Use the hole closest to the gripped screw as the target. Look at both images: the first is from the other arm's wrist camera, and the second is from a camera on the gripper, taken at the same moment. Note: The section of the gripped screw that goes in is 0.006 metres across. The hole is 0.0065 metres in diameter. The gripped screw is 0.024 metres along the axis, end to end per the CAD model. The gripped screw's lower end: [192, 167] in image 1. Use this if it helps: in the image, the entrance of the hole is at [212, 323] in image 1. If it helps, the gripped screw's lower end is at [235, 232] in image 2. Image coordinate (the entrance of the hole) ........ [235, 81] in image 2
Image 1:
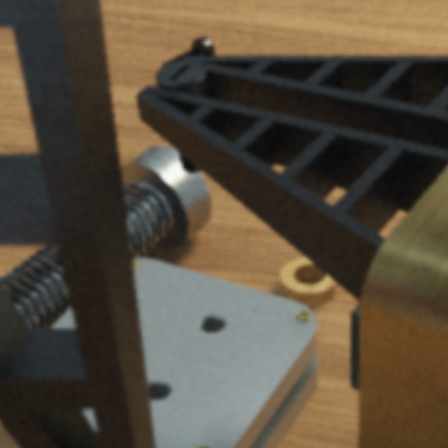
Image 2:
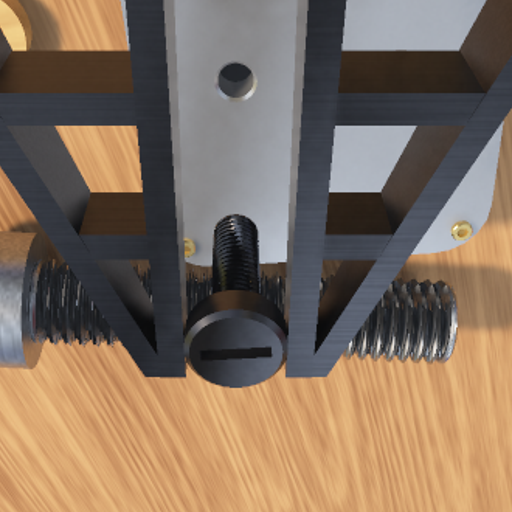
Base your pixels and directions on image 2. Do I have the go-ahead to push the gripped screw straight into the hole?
Yes. It's lined up and straight, so slide it straight in.
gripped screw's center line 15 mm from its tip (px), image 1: [184, 109]
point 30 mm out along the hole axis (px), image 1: [200, 234]
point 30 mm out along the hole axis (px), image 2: [236, 161]
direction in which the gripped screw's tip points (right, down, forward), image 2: [0.00, -0.61, 0.79]
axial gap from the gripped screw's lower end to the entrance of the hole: 49.3 mm
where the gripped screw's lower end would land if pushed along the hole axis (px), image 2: [234, 82]
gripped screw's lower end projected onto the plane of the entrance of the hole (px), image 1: [212, 323]
